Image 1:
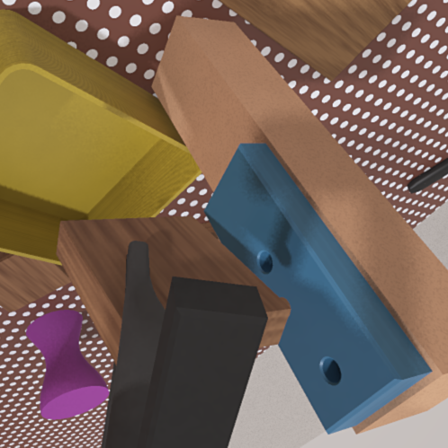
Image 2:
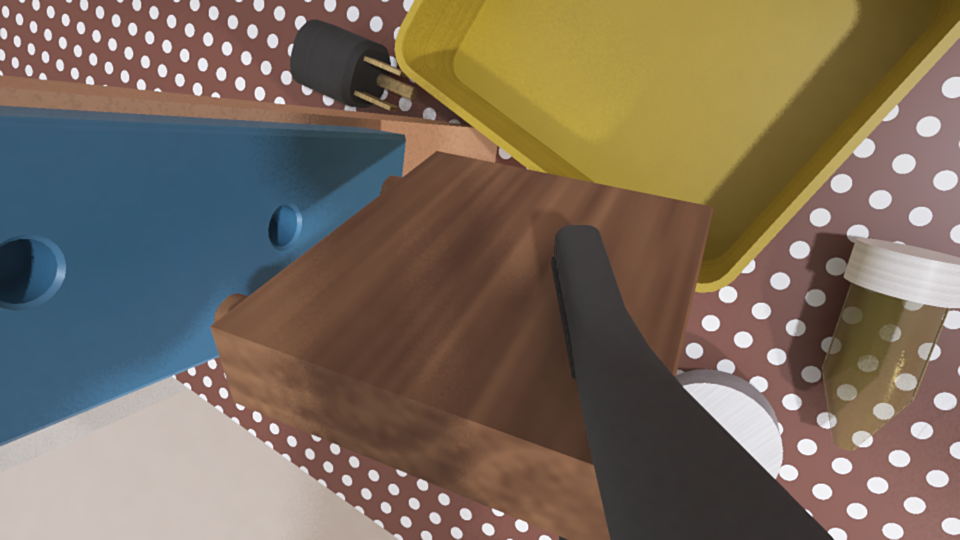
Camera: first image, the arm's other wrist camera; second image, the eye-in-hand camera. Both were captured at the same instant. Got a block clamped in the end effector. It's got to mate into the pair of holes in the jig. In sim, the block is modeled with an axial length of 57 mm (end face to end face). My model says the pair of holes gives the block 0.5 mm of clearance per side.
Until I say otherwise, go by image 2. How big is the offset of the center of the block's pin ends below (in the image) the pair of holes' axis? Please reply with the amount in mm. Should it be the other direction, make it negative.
-5.5
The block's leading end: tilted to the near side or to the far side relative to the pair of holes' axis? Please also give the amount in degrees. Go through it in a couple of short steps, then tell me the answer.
If it were straight, the block would be seen about 55° from end-on
It's seen about 56° from end-on
Its rear end leans 56 - 55 = 1° to the far side, so its leading end points to the near side
So: Near side, 1 deg
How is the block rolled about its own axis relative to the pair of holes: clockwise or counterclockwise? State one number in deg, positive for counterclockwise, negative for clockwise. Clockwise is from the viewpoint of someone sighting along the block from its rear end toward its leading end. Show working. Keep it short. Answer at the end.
Across its leading end, its midline runs from (318,226) to (323,258)
Matched to the pair of holes, that would run from (322,224) to (319,260)
So it's rolled about 20° counterclockwise
So: +20
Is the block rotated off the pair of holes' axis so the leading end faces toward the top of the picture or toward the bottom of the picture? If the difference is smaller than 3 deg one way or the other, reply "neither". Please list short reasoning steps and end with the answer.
Leading end at (321,242)
50 mm back along its center line: (626,327)
If it were straight, that would be at (627,319)
The difference has a component of 7.8 px toward the bottom of the picture
At about 7.42 px/mm, that's 7.8 / 7.42 = 1.1 mm
Its rear end leans asin(1.1 / 50) = 1° that way, so its leading end points toward the top of the picture
So: neither
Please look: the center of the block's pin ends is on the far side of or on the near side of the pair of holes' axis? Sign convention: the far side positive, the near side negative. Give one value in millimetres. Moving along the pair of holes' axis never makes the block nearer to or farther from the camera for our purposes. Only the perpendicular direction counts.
+17.0
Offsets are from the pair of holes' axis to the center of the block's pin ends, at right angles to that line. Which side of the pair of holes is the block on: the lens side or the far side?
the far side
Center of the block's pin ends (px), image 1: (246,270)
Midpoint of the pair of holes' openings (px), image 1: (295,312)
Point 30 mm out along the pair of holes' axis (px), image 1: (217,326)
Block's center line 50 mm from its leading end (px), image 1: (108,284)
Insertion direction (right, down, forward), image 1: [0.90, -0.05, 0.43]
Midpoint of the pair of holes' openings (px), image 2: (185,244)
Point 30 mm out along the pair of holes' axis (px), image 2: (365,295)
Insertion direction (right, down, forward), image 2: [-0.91, -0.22, 0.34]
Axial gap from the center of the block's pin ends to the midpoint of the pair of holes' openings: 9.6 mm
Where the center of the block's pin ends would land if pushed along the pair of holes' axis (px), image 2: (274,231)
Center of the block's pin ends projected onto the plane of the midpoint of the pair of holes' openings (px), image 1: (269,267)
